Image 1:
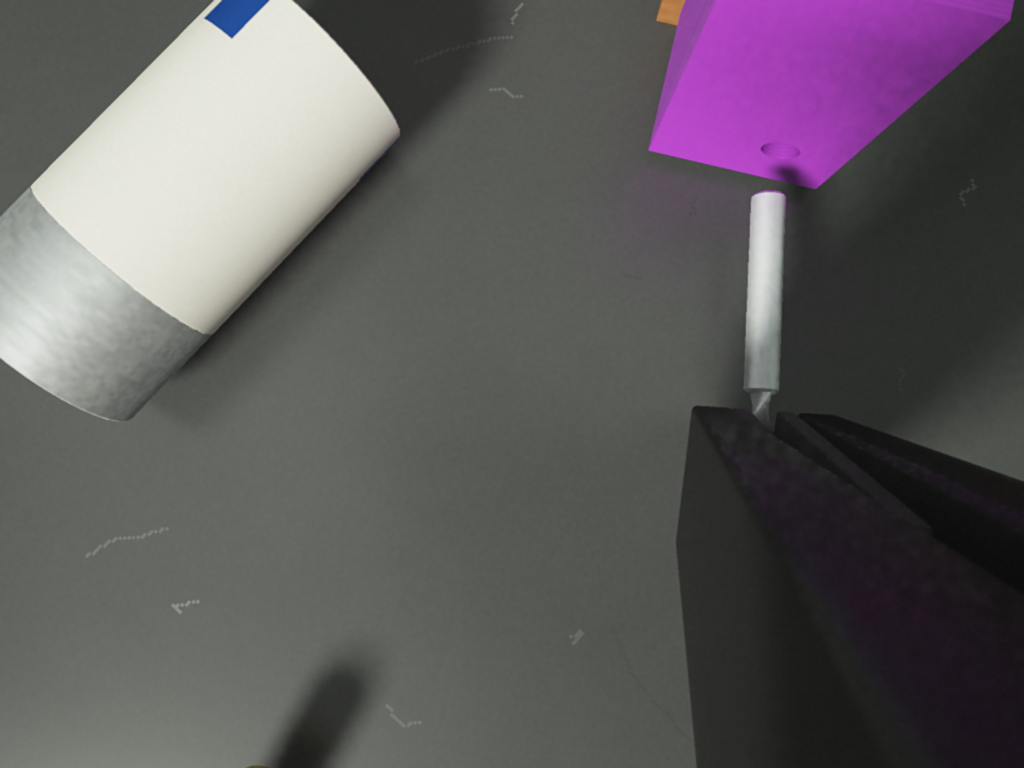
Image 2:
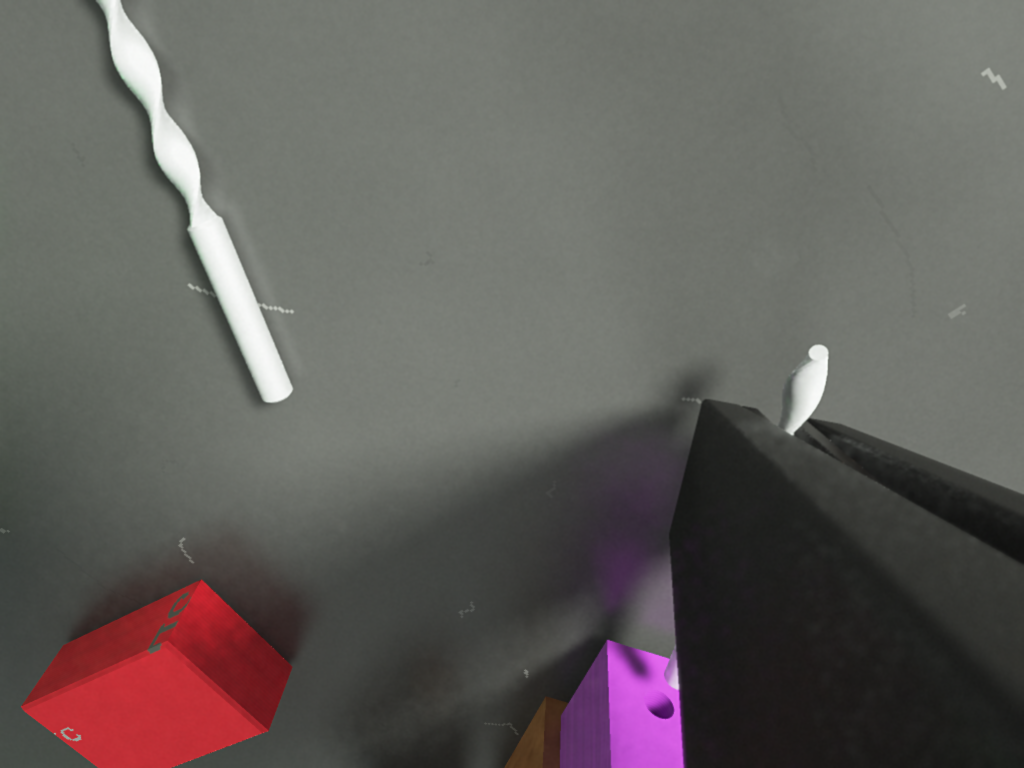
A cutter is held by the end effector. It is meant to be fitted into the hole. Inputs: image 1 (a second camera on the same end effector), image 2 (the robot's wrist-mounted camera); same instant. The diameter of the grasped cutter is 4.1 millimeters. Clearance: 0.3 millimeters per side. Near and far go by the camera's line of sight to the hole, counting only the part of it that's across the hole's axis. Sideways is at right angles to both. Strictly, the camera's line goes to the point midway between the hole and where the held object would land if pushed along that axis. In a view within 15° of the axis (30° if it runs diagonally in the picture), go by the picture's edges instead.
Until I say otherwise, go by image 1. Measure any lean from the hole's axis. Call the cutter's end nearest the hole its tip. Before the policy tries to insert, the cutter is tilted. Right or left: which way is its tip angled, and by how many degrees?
Left, 10 degrees
